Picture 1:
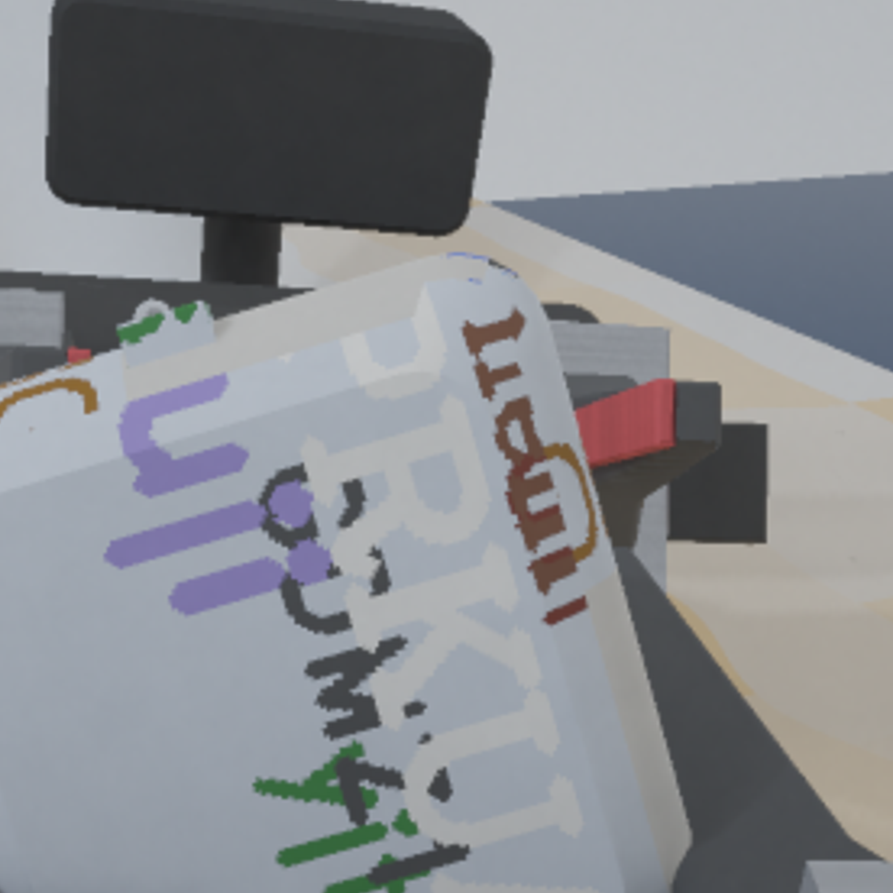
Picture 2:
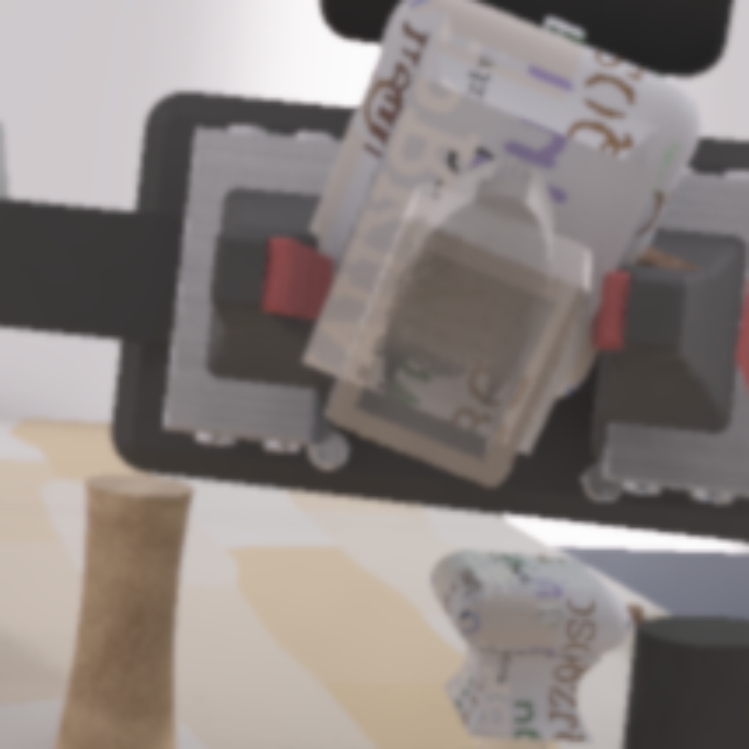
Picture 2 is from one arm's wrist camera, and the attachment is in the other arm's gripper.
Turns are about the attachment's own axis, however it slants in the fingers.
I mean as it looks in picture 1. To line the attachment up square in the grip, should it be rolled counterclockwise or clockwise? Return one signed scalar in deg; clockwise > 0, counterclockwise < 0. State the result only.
18

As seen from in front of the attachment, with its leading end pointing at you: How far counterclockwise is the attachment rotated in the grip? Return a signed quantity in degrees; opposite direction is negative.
-18

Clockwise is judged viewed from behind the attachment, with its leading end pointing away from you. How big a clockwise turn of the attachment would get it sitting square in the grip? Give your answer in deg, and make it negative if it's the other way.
18

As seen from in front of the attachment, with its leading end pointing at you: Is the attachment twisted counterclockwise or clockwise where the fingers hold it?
clockwise
